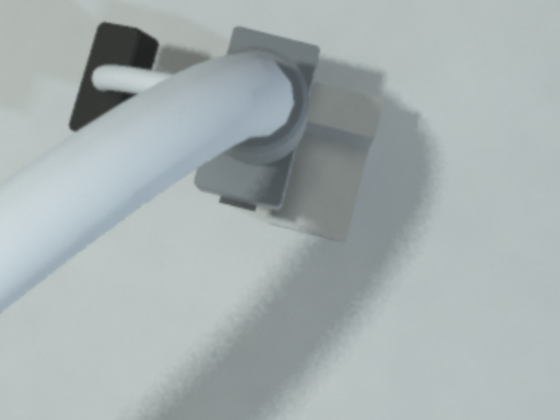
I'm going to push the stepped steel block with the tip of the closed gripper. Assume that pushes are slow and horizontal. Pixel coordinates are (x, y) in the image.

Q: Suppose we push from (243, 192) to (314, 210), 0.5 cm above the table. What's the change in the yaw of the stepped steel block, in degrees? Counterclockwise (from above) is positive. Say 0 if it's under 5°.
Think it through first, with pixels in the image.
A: In the image, it goes mostly right.
The center of mass is at (329, 143).
The push's line passes below the center of mass.
Pushing right, below the center of mass, turns it counterclockwise.
Answer: 29
